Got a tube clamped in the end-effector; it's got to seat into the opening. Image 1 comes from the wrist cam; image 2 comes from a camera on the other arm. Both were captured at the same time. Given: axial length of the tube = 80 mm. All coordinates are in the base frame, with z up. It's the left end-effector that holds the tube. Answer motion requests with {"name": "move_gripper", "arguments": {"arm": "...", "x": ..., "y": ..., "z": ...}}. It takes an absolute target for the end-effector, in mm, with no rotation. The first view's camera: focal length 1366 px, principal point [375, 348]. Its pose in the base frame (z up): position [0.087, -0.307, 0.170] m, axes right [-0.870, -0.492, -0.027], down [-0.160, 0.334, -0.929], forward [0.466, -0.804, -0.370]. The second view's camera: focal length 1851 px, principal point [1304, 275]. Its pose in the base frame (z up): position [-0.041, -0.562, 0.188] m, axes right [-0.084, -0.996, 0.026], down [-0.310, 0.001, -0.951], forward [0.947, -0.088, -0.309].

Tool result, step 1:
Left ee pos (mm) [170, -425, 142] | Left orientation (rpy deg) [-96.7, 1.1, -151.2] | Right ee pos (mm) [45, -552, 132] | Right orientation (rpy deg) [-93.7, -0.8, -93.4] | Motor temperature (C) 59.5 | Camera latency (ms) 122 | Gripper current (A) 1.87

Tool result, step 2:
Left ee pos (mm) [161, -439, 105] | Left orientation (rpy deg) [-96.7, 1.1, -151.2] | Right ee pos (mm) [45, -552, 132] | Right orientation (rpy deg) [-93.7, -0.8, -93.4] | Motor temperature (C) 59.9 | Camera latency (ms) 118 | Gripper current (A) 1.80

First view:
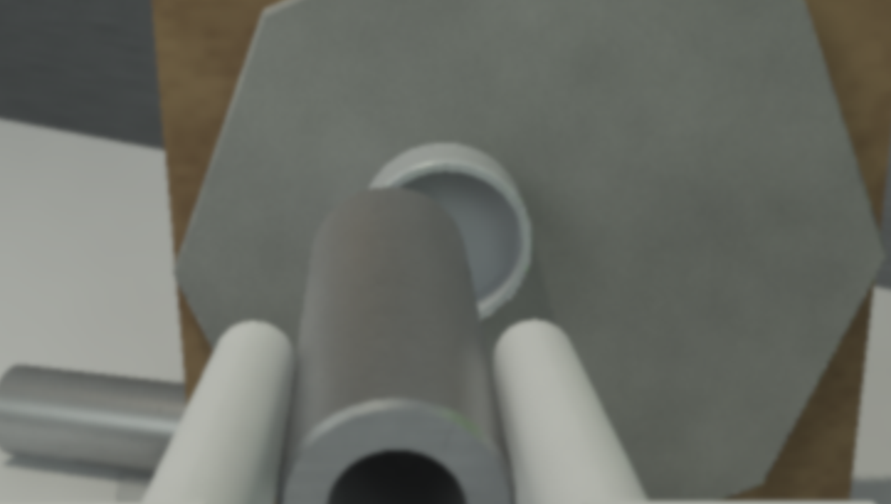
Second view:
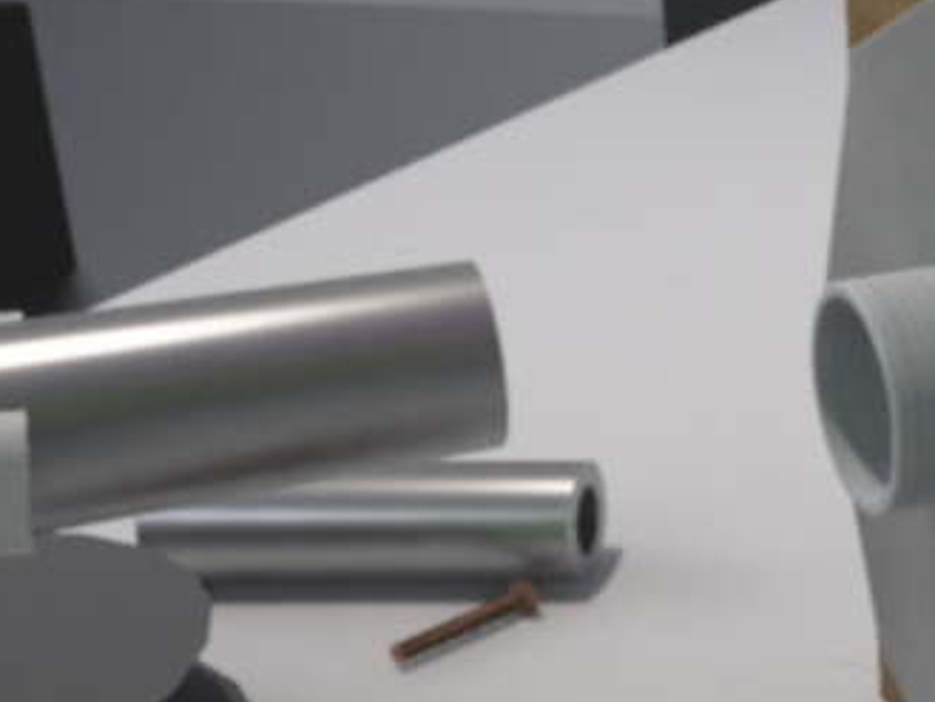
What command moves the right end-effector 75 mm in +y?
{"name": "move_gripper", "arguments": {"arm": "right", "x": 45, "y": -477, "z": 132}}
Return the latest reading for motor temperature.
59.9 C
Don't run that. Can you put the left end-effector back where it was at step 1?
{"name": "move_gripper", "arguments": {"arm": "left", "x": 170, "y": -425, "z": 142}}
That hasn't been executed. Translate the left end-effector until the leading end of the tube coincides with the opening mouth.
{"name": "move_gripper", "arguments": {"arm": "left", "x": 173, "y": -482, "z": 94}}
